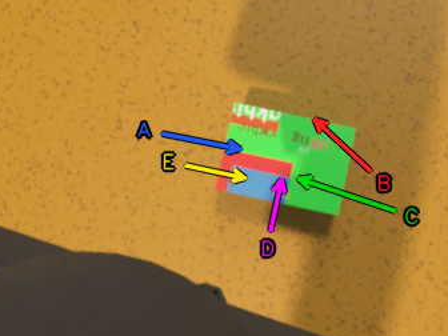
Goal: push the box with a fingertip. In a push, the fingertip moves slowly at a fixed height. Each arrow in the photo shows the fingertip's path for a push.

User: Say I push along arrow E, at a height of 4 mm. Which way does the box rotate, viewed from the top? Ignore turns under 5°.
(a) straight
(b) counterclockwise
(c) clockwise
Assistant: b
